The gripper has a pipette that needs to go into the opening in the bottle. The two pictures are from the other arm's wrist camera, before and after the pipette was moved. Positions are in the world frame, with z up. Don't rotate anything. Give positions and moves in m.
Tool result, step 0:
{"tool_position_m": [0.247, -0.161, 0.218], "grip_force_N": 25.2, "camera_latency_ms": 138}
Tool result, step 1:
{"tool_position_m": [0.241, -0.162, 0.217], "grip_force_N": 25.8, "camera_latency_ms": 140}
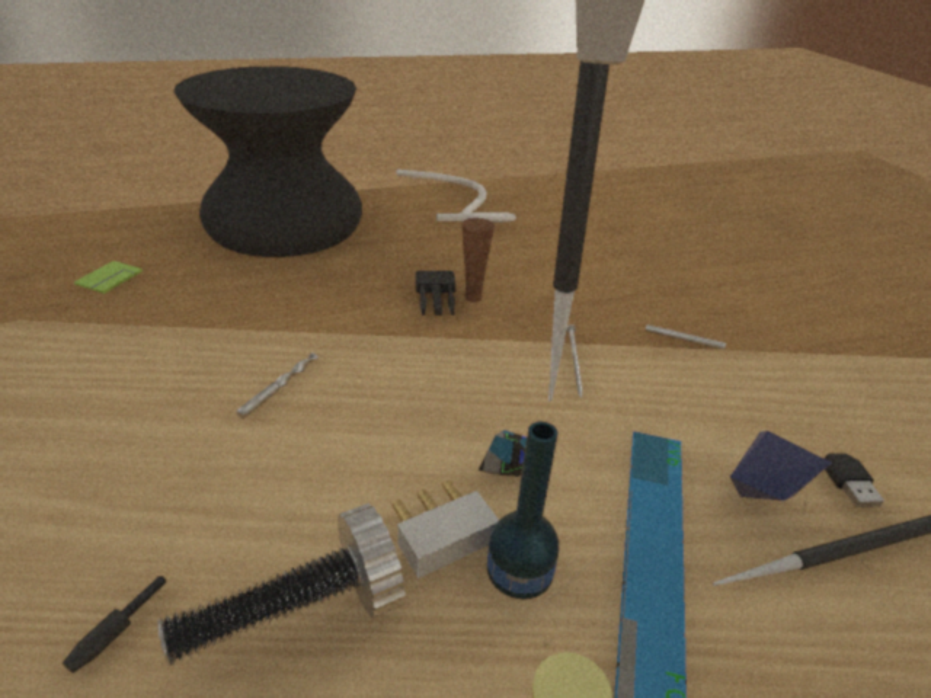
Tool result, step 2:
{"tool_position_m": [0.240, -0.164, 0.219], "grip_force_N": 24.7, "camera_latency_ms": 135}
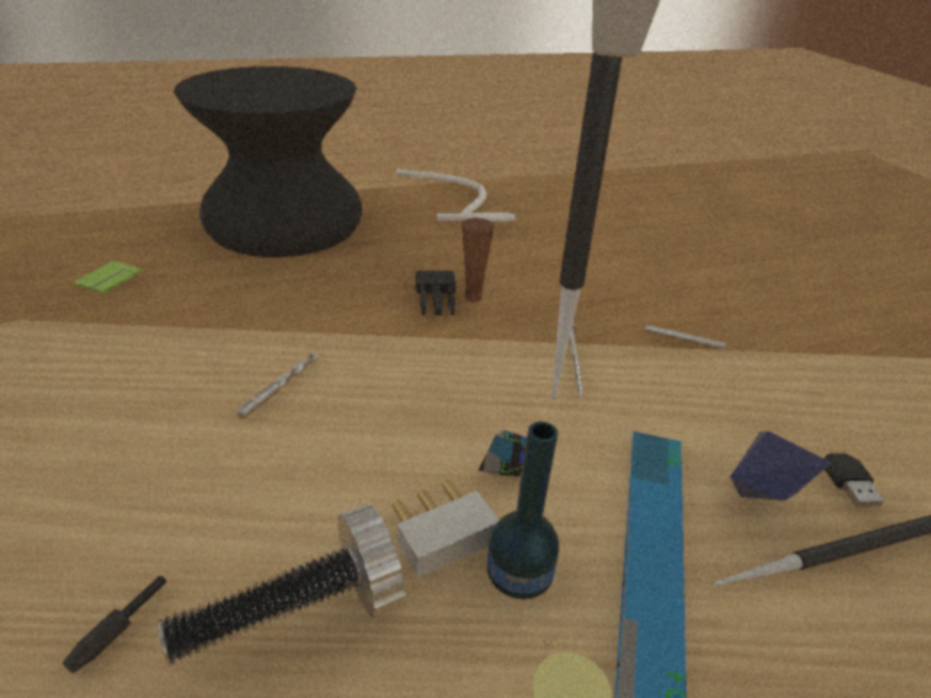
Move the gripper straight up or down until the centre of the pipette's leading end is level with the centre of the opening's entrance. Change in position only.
[0.000, 0.000, -0.012]
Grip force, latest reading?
24.7 N
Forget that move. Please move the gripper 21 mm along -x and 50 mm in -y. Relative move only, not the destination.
[-0.021, -0.050, 0.000]
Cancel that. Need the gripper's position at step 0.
[0.247, -0.161, 0.218]
